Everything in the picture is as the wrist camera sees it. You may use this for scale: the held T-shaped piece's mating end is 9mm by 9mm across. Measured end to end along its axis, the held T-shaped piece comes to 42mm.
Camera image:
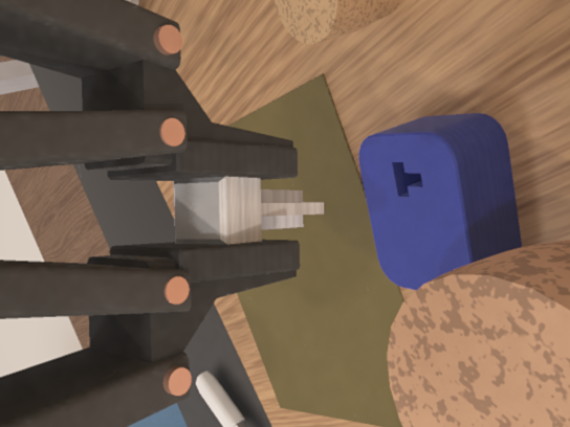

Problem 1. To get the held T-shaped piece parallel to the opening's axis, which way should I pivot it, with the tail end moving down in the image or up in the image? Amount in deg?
10° down
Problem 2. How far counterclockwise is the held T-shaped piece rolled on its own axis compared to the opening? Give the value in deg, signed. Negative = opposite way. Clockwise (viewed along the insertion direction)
1
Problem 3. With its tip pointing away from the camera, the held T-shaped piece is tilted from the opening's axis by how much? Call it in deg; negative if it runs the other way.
27
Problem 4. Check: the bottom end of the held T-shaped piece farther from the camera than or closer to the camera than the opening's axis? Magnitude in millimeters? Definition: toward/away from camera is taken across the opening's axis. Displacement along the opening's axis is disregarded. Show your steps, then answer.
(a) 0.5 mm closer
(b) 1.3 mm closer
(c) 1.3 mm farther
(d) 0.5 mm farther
Tip at (307, 208), opening at (408, 179)
Gap along the axis ≈ 36.3 mm
Pushed straight in, it lands at (406, 167)
Its miss has a component of 3.2 px closer to the camera
Scale that way ≈ 2.52 px/mm
Offset = 3.2 / 2.52 = 1.3 mm
Answer: b
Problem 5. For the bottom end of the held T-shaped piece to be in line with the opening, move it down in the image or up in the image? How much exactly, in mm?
3.2 mm down
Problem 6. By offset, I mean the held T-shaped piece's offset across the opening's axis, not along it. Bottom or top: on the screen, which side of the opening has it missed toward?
top
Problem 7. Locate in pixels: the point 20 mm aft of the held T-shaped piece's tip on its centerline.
(262, 209)
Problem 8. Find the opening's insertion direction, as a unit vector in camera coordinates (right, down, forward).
[0.74, -0.33, 0.59]
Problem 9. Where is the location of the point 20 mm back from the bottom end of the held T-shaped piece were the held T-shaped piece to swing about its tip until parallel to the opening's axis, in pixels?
(240, 236)
